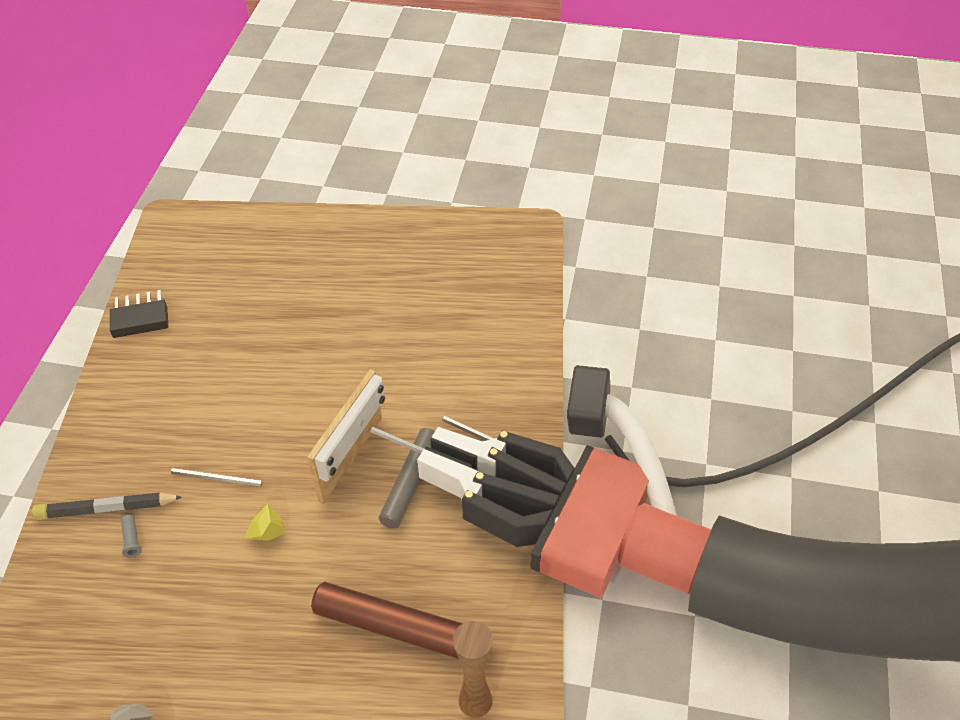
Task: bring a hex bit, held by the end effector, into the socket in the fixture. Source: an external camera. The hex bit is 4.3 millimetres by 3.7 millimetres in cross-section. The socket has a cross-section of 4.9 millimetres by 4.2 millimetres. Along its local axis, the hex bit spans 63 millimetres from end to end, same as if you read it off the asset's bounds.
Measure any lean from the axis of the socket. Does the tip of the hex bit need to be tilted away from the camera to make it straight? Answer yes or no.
yes
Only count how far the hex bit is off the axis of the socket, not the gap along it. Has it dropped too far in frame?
Yes
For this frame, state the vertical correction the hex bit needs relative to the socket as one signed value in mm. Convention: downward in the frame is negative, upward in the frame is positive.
+2 mm
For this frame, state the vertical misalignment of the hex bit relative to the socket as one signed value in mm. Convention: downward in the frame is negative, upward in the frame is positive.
-2 mm
